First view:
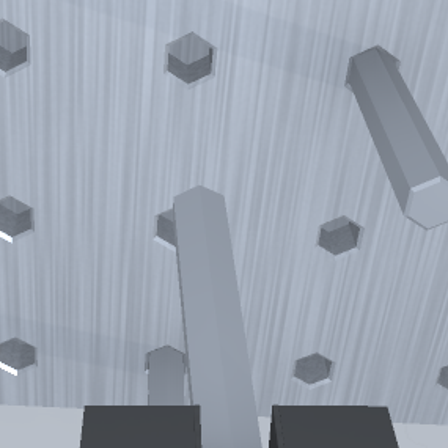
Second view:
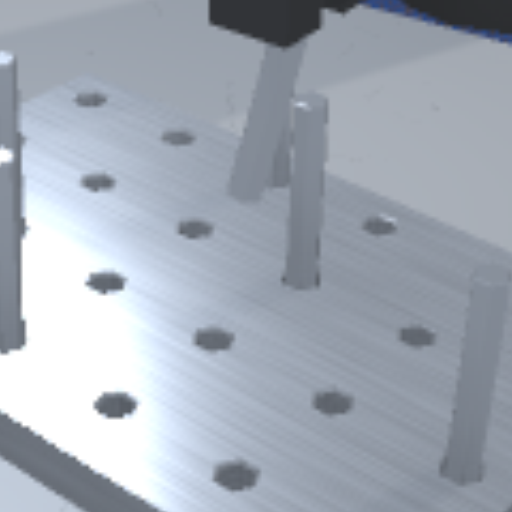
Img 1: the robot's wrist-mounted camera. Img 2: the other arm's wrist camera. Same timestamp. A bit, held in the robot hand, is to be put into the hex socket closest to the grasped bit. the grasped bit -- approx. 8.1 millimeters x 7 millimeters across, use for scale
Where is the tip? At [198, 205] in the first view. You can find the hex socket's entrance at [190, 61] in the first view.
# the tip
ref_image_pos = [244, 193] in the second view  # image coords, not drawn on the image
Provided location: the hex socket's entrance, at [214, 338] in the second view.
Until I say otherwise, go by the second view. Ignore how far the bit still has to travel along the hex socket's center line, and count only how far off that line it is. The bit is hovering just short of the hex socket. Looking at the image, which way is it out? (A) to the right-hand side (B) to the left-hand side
A

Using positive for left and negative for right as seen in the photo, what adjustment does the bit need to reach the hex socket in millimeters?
+5.3 mm

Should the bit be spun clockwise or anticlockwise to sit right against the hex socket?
clockwise

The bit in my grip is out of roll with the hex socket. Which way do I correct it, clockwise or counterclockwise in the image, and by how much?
Clockwise, by 4°.

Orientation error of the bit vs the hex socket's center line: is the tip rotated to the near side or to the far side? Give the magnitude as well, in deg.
4° to the far side

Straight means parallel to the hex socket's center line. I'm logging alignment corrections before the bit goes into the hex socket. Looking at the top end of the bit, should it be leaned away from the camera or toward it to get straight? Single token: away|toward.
away

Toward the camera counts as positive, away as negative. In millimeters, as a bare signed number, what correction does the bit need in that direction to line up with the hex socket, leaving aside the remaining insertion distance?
-3.2

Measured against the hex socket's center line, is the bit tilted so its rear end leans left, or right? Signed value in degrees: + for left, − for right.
-12

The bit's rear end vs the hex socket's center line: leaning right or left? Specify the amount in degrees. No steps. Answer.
12° right
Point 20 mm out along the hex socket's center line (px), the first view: [192, 109]
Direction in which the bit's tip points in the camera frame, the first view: [-0.07, -0.75, 0.66]
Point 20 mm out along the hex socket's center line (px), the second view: [216, 261]
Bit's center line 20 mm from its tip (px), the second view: [267, 112]
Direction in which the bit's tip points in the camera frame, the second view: [-0.11, 0.79, 0.60]
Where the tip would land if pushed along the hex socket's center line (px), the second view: [238, 348]
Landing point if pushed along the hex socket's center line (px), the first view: [192, 96]
